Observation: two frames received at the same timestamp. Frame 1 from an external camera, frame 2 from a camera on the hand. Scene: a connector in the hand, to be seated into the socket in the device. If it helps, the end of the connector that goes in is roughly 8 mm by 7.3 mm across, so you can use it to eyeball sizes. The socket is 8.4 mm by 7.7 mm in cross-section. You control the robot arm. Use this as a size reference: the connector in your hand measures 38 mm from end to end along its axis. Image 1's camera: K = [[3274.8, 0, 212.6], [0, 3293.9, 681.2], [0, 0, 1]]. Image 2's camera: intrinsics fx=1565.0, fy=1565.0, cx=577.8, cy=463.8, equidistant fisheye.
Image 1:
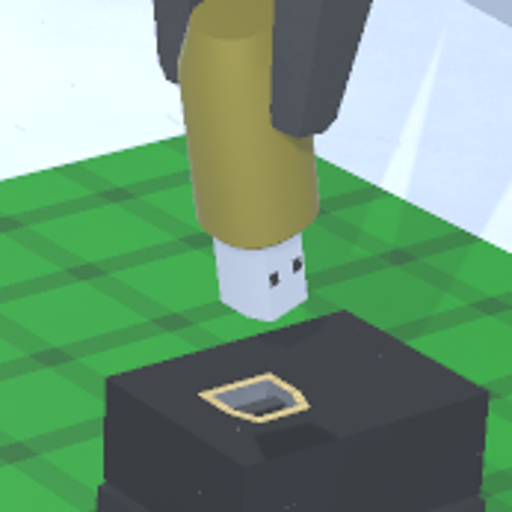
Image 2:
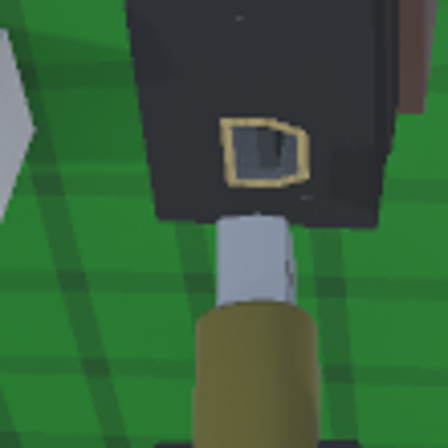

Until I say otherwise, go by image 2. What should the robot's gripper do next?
Swing the connector's back end 9° to the left and 13° toward the viewer, pivoting on its tip. Twist it 5° clockwise, as seen from its back end. Shift the connector 1.0 mm to the left. Then push it straight in.
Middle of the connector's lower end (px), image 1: (268, 299)
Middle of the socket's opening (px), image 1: (258, 399)
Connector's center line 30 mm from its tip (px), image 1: (243, 79)
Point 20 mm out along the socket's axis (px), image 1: (266, 240)
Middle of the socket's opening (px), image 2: (265, 153)
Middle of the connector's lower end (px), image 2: (257, 232)
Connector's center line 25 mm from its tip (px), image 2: (257, 437)
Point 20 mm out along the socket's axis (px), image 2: (239, 275)
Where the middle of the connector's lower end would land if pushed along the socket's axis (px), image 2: (274, 154)
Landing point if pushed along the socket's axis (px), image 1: (263, 402)
